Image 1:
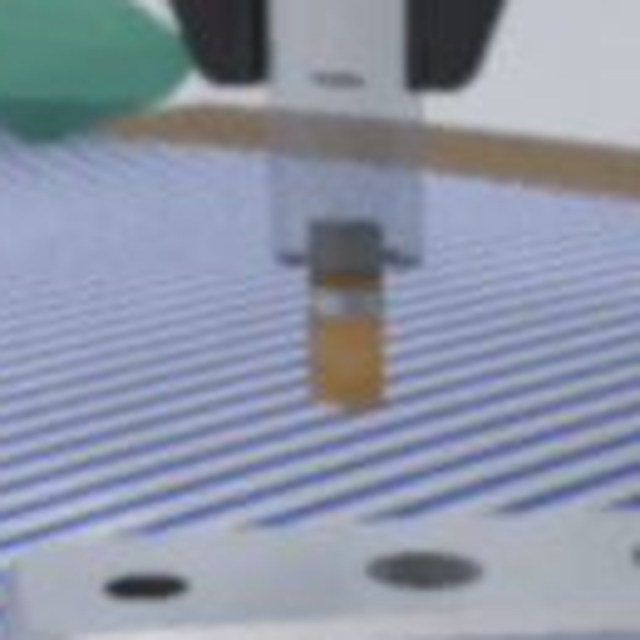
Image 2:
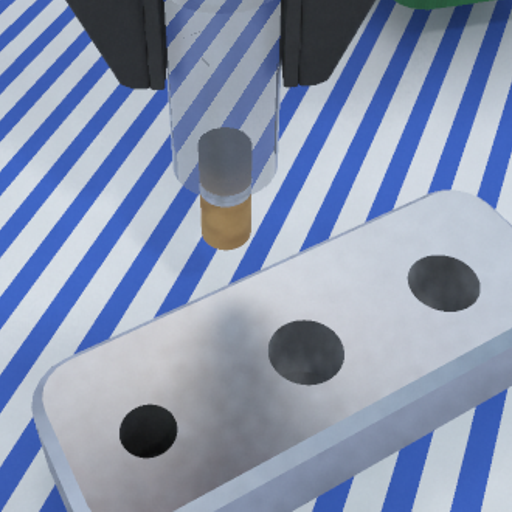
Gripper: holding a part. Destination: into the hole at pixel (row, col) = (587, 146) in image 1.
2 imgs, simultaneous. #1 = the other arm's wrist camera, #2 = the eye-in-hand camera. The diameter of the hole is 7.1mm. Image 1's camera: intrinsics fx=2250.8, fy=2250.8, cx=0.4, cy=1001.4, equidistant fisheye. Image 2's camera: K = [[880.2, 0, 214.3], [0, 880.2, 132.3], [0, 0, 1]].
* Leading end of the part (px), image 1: (346, 400)
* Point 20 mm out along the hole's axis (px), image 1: (135, 342)
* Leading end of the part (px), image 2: (226, 232)
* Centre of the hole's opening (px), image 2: (148, 430)
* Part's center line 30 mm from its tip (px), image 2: (223, 41)
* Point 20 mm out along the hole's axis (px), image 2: (134, 333)
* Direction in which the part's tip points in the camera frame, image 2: [0.02, 0.77, 0.64]
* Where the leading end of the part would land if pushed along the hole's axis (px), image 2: (227, 284)
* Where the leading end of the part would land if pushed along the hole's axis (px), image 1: (347, 520)
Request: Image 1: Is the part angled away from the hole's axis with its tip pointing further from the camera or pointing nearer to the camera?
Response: Nearer
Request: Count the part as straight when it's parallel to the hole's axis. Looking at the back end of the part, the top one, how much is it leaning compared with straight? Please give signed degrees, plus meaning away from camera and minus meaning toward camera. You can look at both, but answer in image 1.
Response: +2°
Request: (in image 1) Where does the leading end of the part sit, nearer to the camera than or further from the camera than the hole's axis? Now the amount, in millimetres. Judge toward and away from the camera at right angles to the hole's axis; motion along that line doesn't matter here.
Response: Further, 17.2 mm
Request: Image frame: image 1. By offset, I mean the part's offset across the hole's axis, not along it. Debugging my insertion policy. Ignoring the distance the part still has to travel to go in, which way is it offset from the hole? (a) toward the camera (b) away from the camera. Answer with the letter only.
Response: b
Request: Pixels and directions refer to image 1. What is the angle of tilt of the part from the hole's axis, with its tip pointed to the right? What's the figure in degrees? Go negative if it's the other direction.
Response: -1
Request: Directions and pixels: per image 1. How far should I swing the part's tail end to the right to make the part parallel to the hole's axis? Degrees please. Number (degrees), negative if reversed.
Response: -1
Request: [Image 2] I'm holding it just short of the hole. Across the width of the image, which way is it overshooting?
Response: To the right.
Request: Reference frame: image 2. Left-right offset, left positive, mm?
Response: -11.5 mm
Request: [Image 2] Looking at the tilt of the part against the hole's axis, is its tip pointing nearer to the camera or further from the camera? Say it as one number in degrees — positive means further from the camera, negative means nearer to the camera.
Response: -2
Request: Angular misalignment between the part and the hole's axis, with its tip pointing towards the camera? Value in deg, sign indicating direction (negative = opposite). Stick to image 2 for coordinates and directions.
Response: 2
